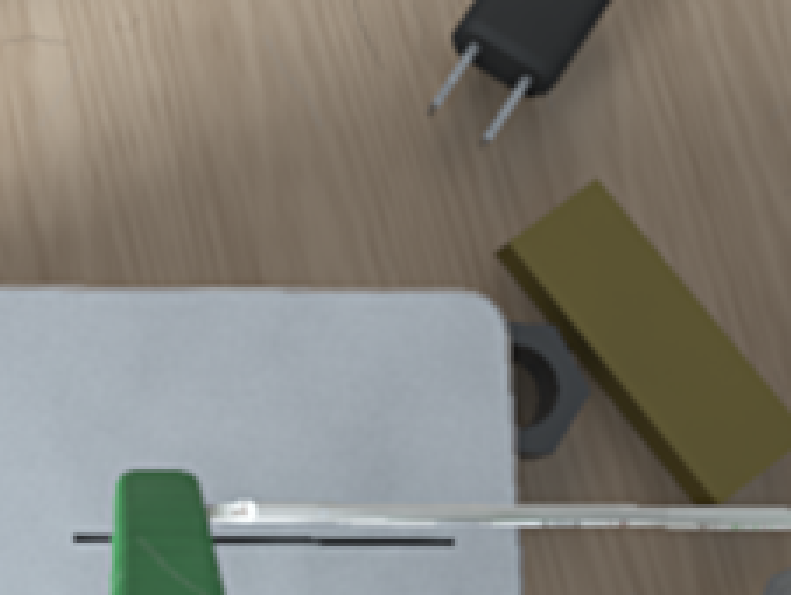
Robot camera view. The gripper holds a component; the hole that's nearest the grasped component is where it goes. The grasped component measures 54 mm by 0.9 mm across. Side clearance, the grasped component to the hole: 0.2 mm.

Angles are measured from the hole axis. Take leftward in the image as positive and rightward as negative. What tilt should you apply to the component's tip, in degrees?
-2°
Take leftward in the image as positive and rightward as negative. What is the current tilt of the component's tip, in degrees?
2°
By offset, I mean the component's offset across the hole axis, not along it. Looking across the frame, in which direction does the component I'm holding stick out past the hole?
To the right.
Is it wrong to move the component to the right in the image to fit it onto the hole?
Yes
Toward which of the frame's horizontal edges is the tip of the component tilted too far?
Toward the top edge
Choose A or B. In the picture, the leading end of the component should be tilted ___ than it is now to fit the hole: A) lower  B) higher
A
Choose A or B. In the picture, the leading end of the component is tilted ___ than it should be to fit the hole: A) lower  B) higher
B
